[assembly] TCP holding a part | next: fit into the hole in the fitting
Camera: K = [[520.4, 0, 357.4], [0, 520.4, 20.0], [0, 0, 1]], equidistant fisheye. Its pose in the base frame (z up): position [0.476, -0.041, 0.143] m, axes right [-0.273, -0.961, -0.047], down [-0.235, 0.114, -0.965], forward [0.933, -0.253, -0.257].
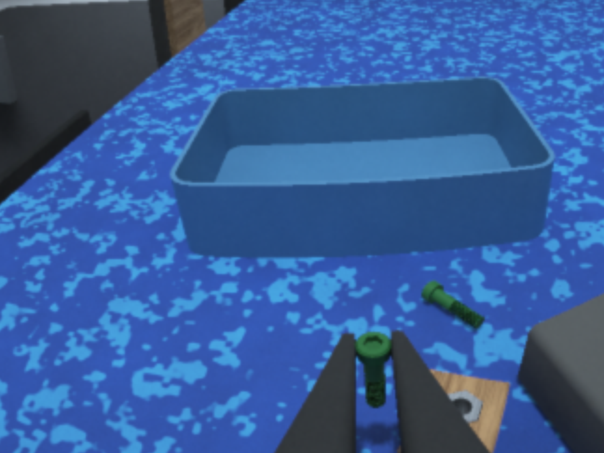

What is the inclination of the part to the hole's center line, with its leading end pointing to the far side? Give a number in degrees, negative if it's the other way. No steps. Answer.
0
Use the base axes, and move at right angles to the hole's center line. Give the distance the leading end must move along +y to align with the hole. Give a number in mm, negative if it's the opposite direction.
-23.7
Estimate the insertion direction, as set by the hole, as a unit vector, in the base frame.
[0.00, 0.00, -1.00]
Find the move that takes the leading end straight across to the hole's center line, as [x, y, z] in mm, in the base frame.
[-8.4, -23.7, 0.0]
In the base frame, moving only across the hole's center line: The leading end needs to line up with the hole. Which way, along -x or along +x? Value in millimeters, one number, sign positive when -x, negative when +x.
8.4
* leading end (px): x=376, y=400
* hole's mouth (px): x=460, y=406
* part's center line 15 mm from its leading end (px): x=374, y=372
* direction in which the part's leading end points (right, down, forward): [0.05, 0.97, 0.26]
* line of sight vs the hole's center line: 33 deg
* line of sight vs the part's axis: 33 deg
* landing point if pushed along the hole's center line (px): x=376, y=409
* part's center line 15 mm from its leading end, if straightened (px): x=374, y=372
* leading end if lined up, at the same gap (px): x=462, y=398
